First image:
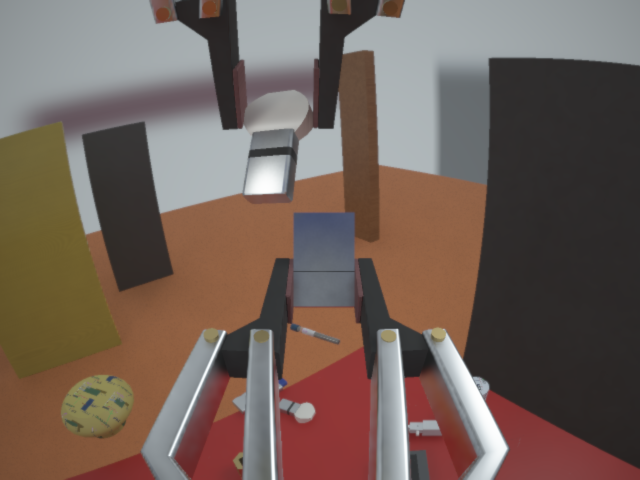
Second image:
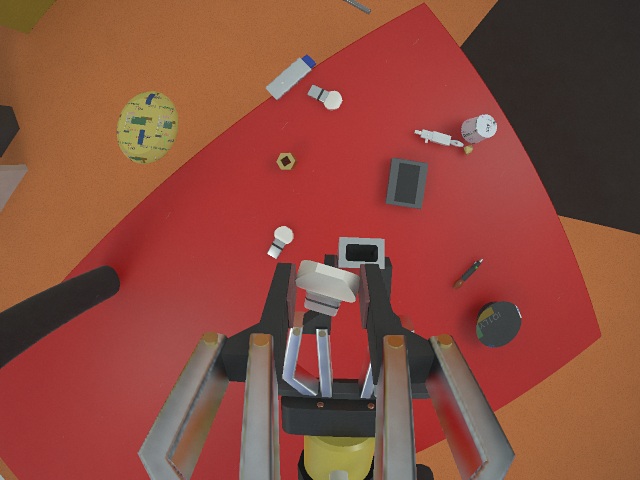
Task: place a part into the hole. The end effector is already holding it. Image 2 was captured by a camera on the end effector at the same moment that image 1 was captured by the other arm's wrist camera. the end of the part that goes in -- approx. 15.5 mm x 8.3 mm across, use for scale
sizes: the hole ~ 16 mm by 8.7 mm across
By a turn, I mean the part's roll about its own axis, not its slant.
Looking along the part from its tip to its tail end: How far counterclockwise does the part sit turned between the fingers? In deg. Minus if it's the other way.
16
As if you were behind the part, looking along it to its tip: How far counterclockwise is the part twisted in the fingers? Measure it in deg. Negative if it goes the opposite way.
-16
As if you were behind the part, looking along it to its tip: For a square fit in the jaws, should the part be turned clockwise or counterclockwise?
Counterclockwise
